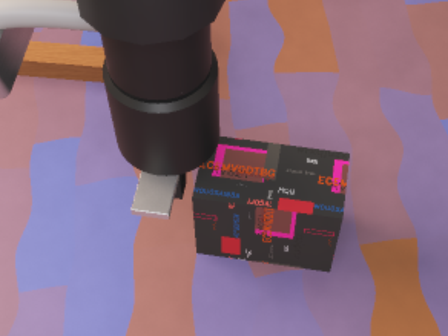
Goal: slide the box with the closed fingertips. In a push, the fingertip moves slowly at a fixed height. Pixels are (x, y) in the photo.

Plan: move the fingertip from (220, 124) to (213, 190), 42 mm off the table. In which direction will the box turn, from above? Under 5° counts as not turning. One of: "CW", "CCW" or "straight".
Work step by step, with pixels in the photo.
In the photo, it goes mostly down.
The center of mass is at (270, 205). Projected to the push's height, it's at (270, 200).
The push's line passes left of the center of mass.
Pushing down, left of the center of mass, turns it counterclockwise.
Answer: CCW
